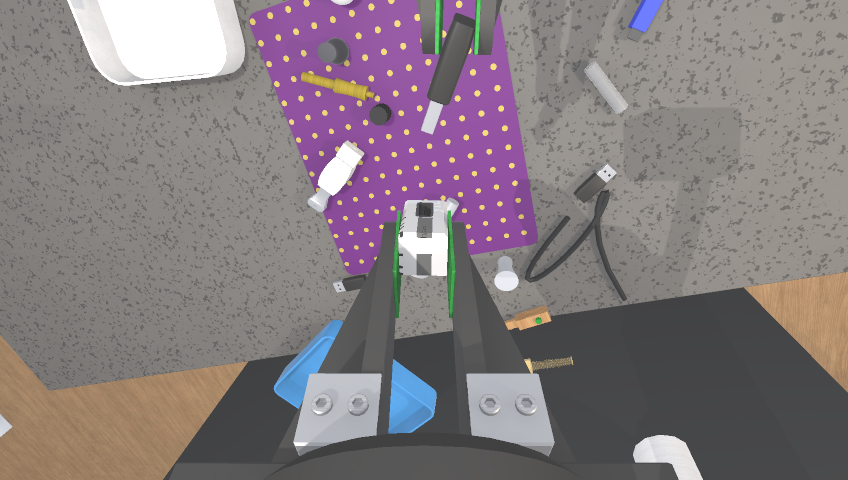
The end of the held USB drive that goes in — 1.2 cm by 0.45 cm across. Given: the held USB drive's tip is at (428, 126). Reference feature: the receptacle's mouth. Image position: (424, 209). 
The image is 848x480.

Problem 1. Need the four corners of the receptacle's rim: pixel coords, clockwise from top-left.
(419, 203), (431, 203), (430, 215), (417, 215)

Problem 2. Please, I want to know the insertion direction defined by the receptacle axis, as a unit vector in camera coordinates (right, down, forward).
[-0.01, 0.89, 0.45]

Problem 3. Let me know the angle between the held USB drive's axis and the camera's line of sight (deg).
66

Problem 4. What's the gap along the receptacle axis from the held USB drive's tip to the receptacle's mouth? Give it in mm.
29 mm

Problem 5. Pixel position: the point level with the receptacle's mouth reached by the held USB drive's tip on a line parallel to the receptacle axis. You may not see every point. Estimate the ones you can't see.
(427, 199)

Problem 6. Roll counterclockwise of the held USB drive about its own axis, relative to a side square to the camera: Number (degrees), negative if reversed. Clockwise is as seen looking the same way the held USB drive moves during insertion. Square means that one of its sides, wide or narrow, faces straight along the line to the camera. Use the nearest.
2

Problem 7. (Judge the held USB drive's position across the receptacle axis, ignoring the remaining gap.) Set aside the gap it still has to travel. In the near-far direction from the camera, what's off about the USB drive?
It's too far from the camera.

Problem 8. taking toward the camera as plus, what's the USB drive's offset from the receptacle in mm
-10 mm

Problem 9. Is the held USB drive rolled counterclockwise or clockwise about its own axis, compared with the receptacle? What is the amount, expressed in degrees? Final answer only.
3° clockwise

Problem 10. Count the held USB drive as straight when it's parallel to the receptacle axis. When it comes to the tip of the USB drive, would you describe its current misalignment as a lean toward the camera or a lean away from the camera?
Away

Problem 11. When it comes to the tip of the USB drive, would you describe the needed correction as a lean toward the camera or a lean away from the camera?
Toward

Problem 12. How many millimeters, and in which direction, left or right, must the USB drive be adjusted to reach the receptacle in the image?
1 mm, left
